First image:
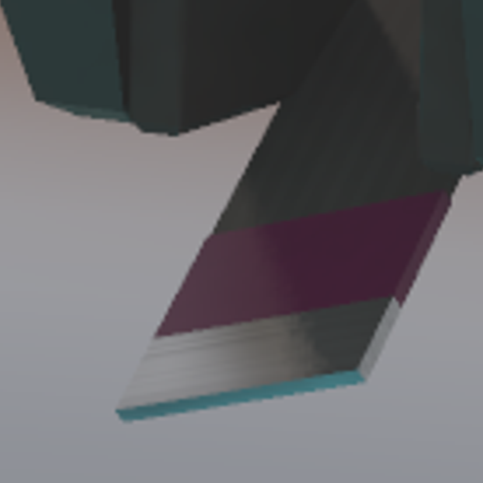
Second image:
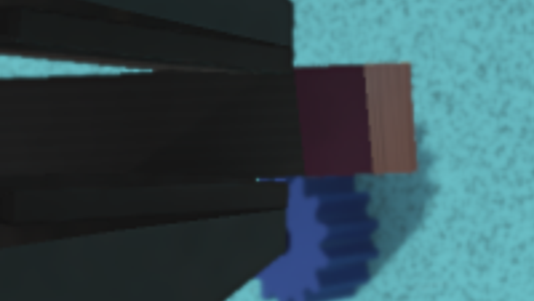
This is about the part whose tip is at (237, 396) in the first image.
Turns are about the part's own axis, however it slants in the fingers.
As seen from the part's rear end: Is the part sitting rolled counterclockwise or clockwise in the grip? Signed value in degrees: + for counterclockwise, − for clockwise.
-18
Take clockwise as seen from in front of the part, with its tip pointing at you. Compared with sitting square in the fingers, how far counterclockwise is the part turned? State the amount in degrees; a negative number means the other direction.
18
